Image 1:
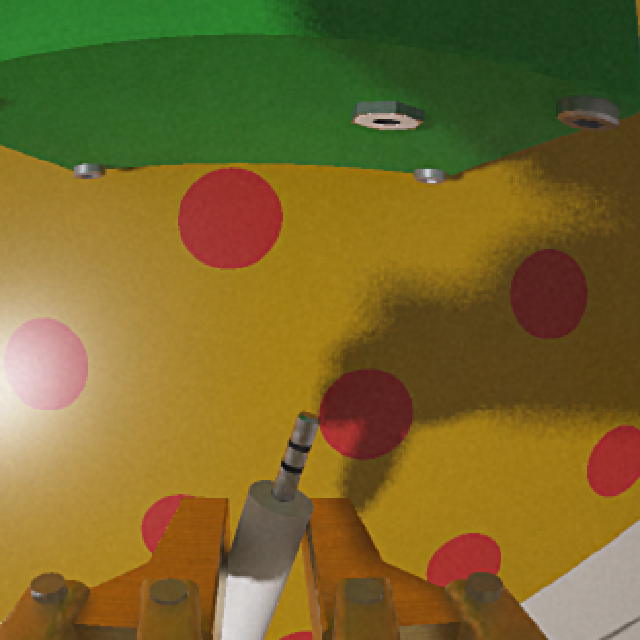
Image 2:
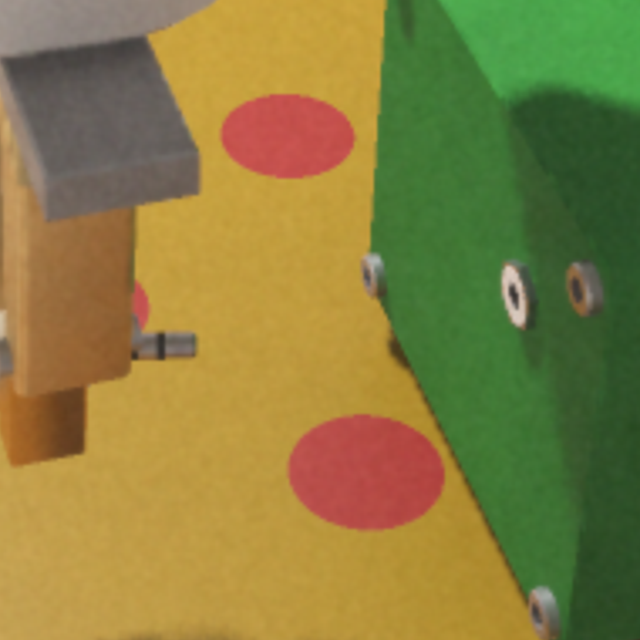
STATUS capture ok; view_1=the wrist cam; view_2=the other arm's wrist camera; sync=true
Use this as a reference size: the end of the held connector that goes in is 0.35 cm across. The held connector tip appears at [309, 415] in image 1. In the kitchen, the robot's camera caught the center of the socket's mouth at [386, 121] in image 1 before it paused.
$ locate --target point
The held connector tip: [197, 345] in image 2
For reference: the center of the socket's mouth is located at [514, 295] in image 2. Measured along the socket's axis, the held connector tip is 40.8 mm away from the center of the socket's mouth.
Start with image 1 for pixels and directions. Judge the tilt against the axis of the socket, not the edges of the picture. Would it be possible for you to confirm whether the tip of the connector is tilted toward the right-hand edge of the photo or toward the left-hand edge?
It is tilted toward the right-hand edge.
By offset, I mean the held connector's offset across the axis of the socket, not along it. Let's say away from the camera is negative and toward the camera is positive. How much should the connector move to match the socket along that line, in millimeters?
+4.2 mm
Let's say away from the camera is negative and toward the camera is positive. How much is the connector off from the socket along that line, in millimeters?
-4.2 mm
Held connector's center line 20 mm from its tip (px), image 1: [270, 529]
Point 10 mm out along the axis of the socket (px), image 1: [383, 196]
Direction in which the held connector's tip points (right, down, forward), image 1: [0.31, -0.89, -0.34]
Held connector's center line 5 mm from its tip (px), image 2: [158, 345]
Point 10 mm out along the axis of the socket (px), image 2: [442, 309]
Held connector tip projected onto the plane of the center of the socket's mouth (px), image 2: [489, 288]
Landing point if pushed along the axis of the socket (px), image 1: [321, 126]
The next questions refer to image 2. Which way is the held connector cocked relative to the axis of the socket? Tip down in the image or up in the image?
Down
